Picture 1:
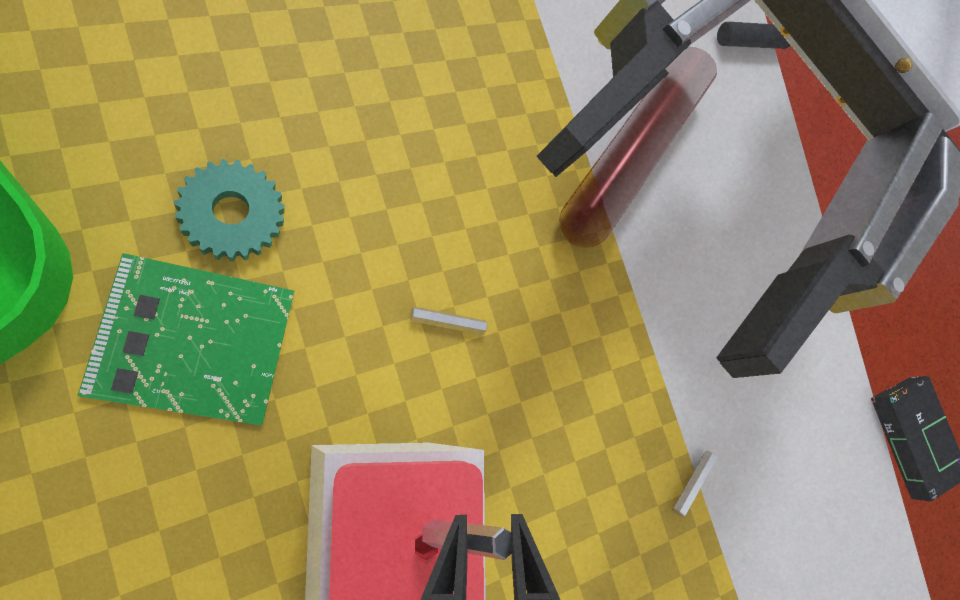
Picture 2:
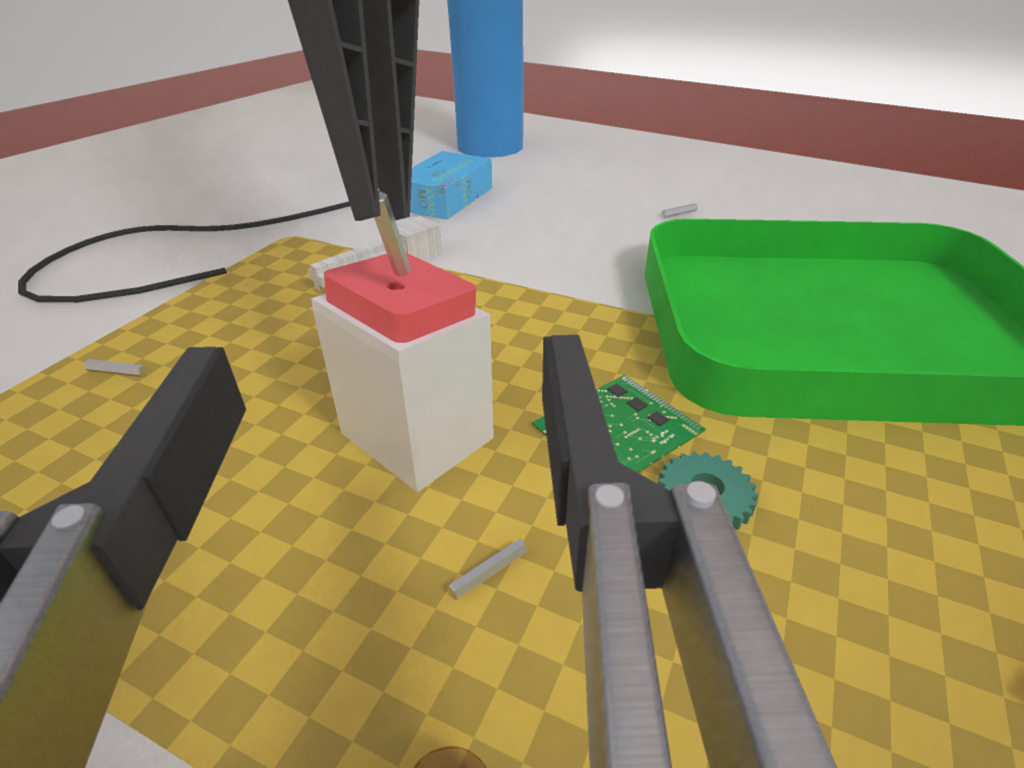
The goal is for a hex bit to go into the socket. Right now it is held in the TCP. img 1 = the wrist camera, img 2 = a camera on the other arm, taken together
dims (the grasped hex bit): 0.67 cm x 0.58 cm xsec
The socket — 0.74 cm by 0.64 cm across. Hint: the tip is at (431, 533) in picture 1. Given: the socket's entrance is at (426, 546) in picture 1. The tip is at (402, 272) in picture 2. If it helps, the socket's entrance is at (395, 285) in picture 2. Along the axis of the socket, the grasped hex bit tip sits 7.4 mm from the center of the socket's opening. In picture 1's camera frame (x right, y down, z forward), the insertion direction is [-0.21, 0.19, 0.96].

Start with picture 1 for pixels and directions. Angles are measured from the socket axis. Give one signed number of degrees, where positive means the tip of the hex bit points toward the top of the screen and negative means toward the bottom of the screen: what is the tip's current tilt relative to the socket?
-4
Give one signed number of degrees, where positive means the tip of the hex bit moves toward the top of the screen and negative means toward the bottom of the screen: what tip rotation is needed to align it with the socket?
4
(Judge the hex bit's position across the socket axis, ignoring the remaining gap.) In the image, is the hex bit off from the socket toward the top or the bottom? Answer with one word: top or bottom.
top
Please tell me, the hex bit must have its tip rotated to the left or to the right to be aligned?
To the right.
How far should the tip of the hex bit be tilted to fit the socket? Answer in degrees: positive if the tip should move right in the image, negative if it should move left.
+21°
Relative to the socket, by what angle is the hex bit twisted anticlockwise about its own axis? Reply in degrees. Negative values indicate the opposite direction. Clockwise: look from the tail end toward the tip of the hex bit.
0
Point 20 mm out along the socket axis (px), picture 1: (436, 563)
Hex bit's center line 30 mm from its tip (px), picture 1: (495, 542)
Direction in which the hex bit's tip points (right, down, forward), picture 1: [-0.54, 0.24, 0.81]
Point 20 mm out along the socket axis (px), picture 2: (394, 236)
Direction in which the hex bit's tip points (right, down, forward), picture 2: [0.12, 0.62, 0.77]
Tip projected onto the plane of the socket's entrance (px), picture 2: (403, 289)
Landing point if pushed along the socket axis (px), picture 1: (427, 528)
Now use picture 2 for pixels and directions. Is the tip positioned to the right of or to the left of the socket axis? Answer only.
Right
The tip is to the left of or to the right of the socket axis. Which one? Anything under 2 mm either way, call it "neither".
Right
